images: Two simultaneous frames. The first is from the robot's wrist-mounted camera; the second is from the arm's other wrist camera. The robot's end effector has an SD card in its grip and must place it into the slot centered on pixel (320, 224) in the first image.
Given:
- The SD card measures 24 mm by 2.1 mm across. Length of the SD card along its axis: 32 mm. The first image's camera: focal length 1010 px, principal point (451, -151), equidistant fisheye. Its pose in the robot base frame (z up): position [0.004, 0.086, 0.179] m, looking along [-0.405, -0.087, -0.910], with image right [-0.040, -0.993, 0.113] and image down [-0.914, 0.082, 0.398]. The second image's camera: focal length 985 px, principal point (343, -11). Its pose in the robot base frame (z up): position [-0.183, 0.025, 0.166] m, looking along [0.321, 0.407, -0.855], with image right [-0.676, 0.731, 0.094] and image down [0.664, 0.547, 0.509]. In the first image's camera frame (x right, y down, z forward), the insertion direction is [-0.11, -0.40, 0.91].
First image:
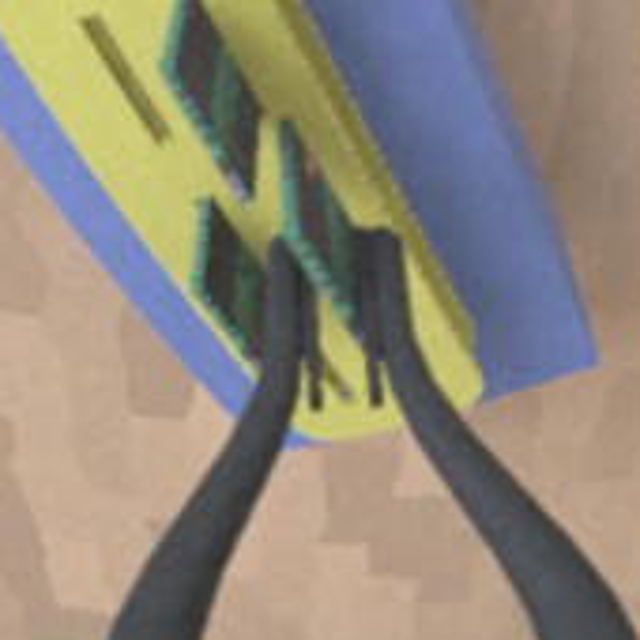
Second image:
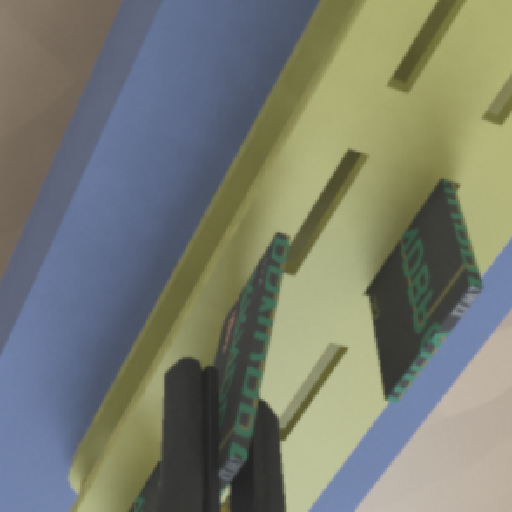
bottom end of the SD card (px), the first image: (319, 179)
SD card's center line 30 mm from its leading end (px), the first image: (335, 292)
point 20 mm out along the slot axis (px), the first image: (322, 317)
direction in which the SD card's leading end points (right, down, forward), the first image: [-0.18, -0.18, 0.97]
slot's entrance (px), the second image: (320, 214)
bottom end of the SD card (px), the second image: (256, 279)
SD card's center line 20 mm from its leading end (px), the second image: (227, 407)
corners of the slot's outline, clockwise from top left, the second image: (348, 148), (370, 155), (294, 276), (273, 270)
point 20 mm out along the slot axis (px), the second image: (332, 325)
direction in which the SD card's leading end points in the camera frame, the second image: [0.12, -0.60, 0.79]
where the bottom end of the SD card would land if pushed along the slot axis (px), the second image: (255, 262)
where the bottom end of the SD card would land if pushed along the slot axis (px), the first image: (319, 165)
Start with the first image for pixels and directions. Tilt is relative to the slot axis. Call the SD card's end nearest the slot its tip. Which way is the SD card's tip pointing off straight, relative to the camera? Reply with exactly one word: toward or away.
away
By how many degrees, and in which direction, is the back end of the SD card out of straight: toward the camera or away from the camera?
13.3°, toward the camera
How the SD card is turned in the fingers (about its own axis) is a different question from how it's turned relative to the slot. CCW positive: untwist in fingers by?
-24.6°
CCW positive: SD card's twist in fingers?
+24.6°
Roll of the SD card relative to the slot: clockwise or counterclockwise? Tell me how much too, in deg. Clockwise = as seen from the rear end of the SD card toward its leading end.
counterclockwise, 3.7 degrees
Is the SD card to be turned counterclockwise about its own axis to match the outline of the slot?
no
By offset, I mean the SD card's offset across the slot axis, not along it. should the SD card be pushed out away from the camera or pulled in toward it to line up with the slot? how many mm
pushed out away from the camera, 13 mm
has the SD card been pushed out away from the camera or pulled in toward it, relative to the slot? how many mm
pulled in toward the camera, 13 mm
